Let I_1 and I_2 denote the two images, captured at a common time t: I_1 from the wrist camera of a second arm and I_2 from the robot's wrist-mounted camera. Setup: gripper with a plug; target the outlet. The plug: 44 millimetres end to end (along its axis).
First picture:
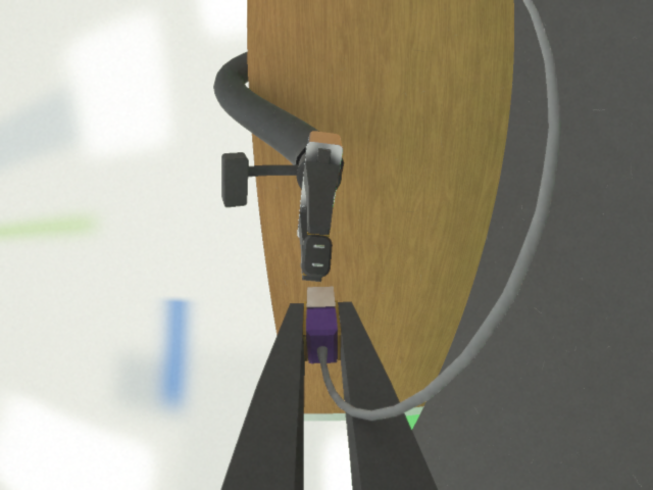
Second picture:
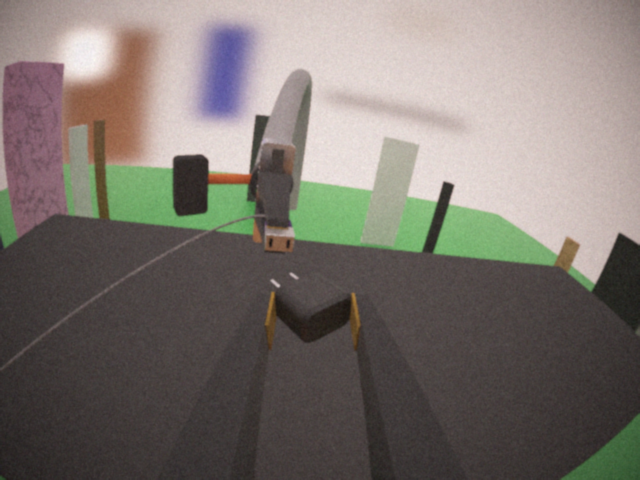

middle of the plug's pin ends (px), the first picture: x=319, y=255
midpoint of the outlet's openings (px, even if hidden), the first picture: x=320, y=303
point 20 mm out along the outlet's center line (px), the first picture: x=320, y=282
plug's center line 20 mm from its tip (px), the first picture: x=316, y=255
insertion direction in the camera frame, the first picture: [0.03, 0.43, -0.90]
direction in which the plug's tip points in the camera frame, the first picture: [0.12, -0.04, -0.99]
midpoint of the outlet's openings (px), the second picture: x=279, y=243
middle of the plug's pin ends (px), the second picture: x=281, y=281
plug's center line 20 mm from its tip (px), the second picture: x=300, y=297
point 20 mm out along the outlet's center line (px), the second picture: x=281, y=256
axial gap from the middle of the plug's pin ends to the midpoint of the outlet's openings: 0.0502 m
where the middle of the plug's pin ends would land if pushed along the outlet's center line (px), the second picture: x=276, y=243
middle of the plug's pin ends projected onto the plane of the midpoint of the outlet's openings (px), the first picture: x=320, y=299

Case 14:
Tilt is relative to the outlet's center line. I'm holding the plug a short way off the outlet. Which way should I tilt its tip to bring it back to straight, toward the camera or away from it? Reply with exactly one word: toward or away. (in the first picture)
away

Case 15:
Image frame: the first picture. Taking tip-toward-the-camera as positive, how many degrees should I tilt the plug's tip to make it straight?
-27 degrees

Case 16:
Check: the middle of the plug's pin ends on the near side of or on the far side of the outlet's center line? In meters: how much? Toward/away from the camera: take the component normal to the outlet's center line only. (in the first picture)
0.0020 m to the near side

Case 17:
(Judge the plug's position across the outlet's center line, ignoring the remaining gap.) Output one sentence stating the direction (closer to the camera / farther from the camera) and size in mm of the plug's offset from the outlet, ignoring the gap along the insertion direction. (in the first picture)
The plug is 2.0 mm closer to the camera.

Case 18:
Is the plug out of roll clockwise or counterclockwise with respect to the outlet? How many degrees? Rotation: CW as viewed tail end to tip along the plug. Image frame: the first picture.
8° counterclockwise

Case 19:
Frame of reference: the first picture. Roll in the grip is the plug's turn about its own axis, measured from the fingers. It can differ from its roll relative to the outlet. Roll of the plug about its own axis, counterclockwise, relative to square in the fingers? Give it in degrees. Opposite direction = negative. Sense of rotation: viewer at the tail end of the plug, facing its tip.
0

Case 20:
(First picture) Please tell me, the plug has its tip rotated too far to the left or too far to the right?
Too far to the right.

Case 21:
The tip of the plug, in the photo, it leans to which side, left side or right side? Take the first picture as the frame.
right
